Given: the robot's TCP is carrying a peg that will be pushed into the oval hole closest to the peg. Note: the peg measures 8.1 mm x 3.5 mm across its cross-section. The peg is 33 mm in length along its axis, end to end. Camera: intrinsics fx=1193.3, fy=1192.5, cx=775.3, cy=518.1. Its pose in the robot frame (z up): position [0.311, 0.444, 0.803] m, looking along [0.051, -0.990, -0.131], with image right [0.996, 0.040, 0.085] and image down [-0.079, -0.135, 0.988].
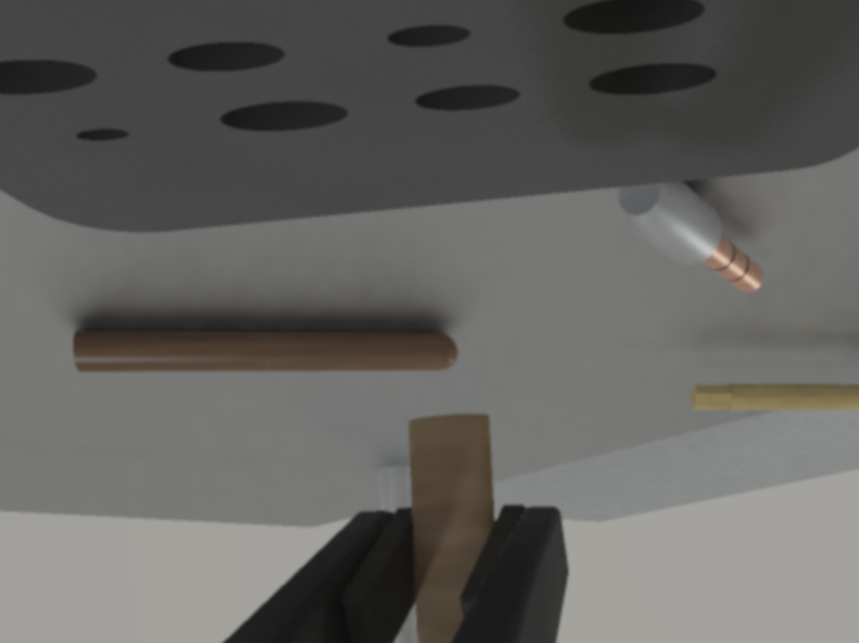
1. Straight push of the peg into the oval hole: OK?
Yes. It's lined up and straight, so slide it straight in.
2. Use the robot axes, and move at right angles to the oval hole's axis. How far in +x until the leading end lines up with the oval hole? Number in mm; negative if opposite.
-0.1
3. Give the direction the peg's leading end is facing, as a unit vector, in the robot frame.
[0.00, 0.00, -1.00]
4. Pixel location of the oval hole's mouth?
(429, 36)
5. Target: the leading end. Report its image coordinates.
(449, 418)
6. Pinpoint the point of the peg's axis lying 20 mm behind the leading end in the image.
(458, 619)
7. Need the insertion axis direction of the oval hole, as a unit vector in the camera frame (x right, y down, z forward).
[-0.08, -0.99, 0.13]
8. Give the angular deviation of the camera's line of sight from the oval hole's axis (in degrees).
60.2°
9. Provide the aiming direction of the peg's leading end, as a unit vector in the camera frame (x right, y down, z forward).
[-0.08, -0.99, 0.13]
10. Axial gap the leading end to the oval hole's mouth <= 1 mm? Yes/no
no
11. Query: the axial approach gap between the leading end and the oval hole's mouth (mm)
40.7 mm
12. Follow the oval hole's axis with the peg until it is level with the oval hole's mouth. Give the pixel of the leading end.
(429, 35)
